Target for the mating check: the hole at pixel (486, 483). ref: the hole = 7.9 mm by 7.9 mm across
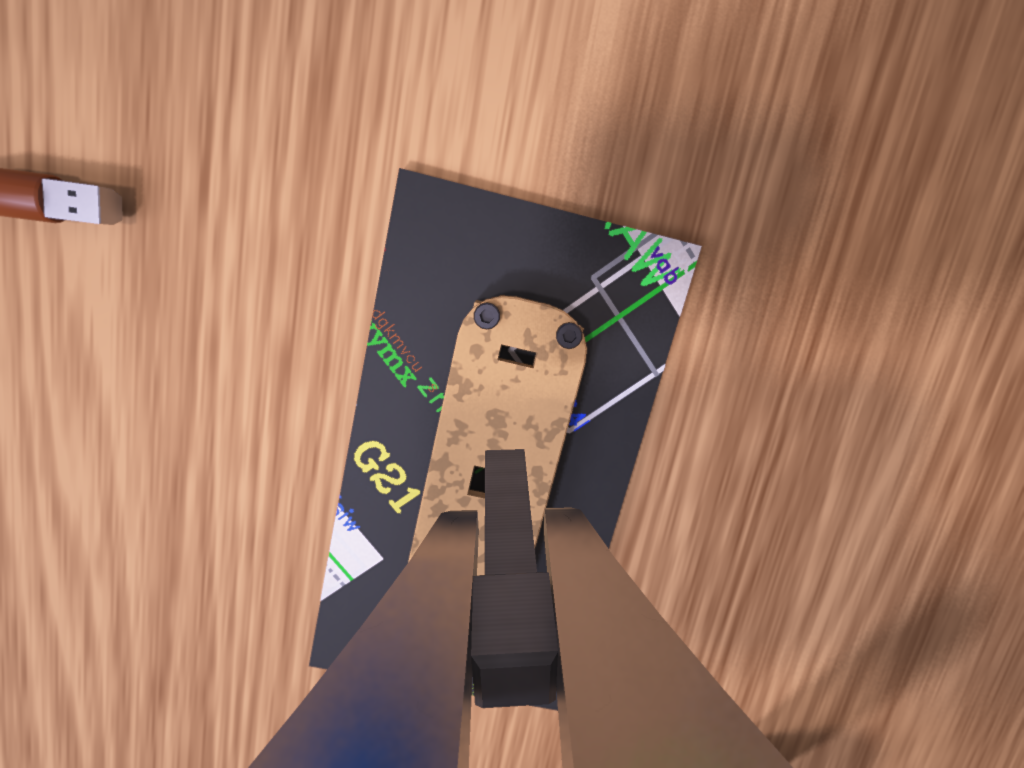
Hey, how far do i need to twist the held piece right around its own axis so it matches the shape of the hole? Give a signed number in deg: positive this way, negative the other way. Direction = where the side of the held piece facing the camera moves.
14
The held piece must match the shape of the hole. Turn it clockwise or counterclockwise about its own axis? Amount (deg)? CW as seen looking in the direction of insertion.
14 deg clockwise
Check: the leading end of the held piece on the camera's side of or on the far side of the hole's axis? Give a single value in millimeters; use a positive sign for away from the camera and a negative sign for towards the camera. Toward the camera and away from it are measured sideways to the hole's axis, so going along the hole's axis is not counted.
-17
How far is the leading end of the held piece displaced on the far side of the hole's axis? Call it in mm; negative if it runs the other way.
-17
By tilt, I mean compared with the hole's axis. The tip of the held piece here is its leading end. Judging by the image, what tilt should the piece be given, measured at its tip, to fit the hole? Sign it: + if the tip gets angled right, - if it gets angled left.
3°
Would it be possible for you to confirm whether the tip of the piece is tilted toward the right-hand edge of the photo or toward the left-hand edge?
It is tilted toward the left-hand edge.
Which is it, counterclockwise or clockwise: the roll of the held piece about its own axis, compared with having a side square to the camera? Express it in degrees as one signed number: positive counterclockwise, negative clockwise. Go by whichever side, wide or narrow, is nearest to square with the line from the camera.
-1
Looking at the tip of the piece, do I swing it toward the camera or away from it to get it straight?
Away
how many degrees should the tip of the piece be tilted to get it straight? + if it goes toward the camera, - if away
-17°
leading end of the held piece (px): x=505, y=464
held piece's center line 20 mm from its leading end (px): x=509, y=549
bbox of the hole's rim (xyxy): [466, 465, 505, 501]
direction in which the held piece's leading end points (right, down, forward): [-0.06, -0.50, 0.87]
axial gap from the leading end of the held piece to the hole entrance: 29 mm
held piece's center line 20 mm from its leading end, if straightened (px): x=504, y=516
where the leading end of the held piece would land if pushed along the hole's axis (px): x=505, y=418
